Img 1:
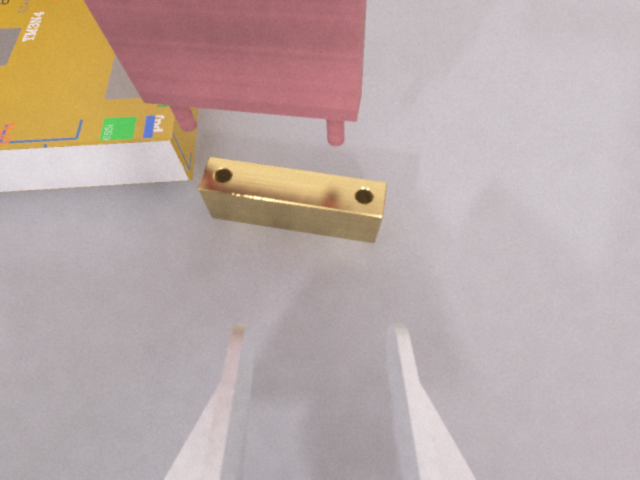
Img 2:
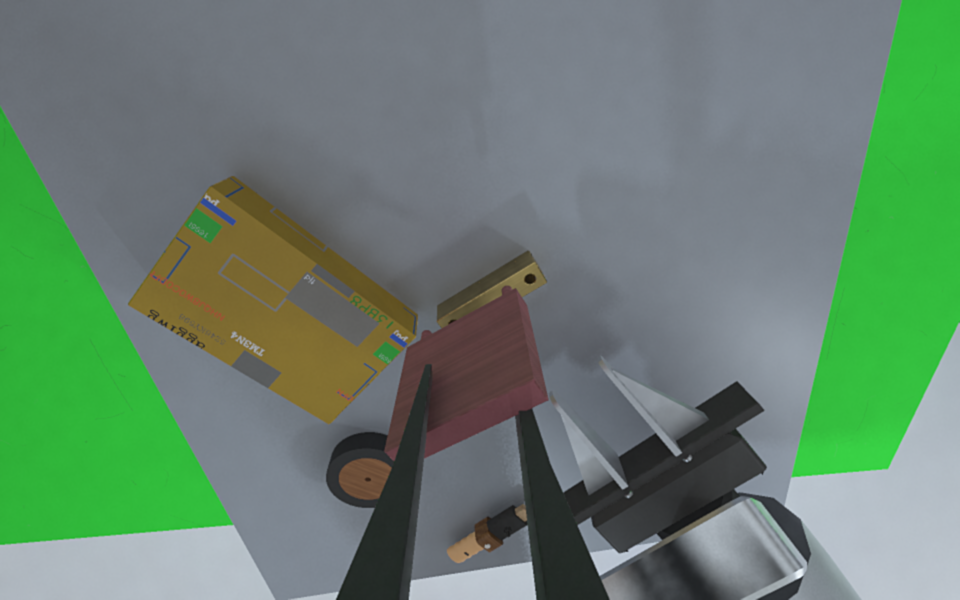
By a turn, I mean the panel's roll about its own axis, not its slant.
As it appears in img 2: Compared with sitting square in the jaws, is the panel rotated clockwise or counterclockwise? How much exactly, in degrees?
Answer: Counterclockwise, 32°

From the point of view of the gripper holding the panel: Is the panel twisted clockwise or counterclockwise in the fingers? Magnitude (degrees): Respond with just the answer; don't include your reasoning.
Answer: Counterclockwise, 32°

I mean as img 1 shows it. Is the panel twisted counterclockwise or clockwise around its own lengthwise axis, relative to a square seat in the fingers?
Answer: Counterclockwise

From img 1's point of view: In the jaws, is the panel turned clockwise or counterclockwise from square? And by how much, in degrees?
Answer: Counterclockwise, 32°
